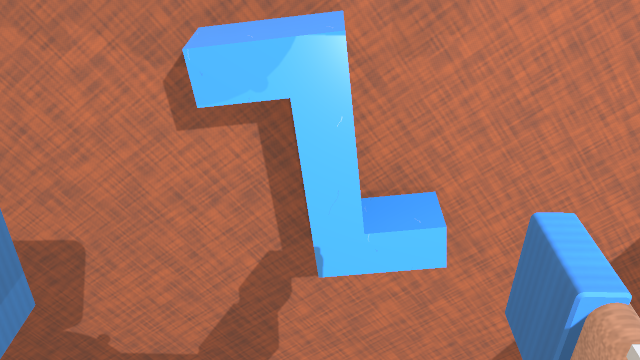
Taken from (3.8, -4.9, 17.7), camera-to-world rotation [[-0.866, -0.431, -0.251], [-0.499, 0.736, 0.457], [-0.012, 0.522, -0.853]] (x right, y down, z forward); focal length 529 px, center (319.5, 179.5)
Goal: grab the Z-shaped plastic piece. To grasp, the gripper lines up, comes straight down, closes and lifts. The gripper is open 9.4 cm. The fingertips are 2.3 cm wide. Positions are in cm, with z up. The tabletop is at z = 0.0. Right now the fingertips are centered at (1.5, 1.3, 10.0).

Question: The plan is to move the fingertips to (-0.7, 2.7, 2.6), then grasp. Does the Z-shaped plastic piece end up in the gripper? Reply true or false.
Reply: false

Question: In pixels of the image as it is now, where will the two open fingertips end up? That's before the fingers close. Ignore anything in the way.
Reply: (188, 166) and (472, 171)

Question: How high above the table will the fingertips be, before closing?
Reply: 2.6 cm
